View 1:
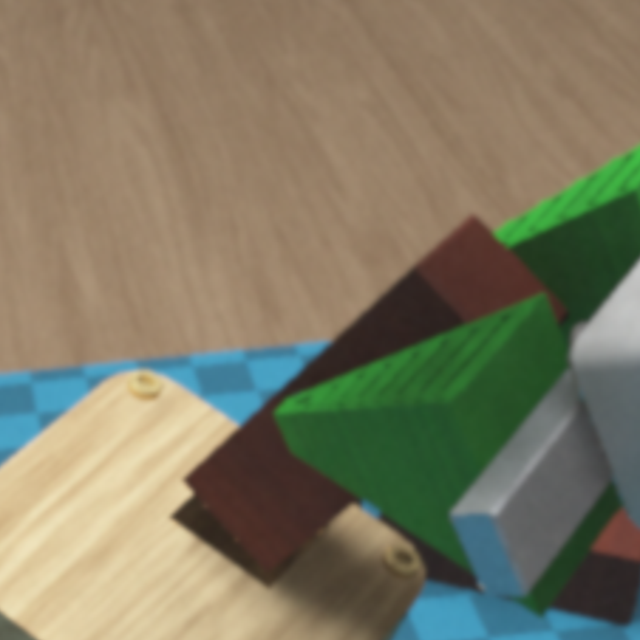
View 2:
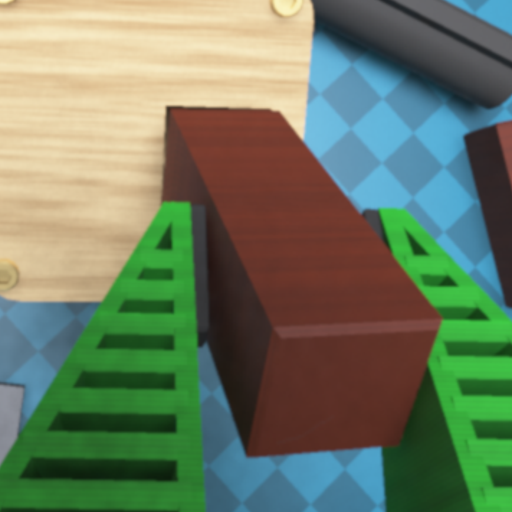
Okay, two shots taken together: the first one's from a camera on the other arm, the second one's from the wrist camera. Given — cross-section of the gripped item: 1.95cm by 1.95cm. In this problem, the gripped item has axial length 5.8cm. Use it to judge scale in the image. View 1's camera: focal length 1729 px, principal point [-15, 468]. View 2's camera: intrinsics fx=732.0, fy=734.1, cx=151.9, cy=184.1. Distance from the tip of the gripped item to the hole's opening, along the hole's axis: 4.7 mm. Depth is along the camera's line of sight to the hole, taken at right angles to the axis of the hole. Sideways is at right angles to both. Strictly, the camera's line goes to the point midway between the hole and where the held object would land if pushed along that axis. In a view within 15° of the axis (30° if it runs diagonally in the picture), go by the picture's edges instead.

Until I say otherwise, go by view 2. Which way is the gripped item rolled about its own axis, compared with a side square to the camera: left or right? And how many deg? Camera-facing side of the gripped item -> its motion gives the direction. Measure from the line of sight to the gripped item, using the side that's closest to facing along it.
32° right
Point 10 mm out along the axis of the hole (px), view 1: [269, 480]
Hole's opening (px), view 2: [215, 159]
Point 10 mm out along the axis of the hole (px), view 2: [226, 170]
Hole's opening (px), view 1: [250, 520]
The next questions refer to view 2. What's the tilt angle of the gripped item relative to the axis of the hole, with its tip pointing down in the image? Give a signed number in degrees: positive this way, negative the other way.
-17
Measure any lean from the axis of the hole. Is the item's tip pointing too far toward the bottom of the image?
No
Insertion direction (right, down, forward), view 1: [-0.19, 0.66, 0.73]
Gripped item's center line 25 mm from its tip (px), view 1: [347, 417]
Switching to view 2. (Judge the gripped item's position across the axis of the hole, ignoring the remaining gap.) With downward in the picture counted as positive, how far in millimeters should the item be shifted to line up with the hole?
+1.2 mm
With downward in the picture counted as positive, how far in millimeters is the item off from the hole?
-1.2 mm
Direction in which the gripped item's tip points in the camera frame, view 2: [-0.17, -0.49, 0.86]
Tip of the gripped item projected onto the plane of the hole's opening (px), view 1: [242, 518]
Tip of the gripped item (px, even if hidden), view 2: [217, 157]
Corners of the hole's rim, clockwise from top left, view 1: [167, 517], [232, 455], [331, 523], [269, 589]
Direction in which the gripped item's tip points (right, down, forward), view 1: [-0.46, 0.50, 0.73]
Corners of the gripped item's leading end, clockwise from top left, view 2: [173, 111], [272, 112], [257, 200], [164, 201]
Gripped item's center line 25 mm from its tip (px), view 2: [257, 233]
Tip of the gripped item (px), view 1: [251, 499]
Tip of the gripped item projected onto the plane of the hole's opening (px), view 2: [212, 153]
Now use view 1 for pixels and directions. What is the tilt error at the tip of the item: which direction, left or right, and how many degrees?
Left, 18°
